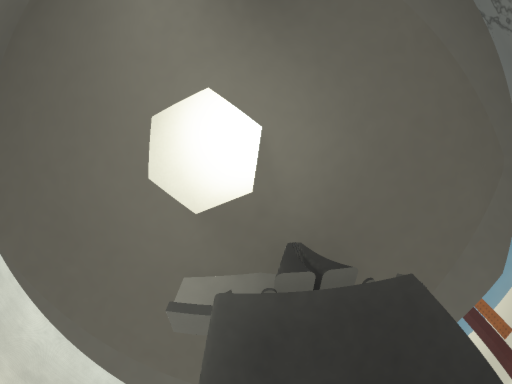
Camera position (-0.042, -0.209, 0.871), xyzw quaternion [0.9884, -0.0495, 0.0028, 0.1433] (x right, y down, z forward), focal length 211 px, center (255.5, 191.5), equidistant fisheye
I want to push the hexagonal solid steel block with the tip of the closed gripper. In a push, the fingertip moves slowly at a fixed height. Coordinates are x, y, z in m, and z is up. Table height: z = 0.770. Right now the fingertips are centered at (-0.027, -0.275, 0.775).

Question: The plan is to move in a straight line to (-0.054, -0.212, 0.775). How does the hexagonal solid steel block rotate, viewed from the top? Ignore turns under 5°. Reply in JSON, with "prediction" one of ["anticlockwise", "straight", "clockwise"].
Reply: {"prediction": "anticlockwise"}

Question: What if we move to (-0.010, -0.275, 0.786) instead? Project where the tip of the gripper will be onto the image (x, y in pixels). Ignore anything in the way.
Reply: (327, 261)

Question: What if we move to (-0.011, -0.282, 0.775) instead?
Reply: (320, 262)

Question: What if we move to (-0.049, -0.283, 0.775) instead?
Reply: (254, 270)
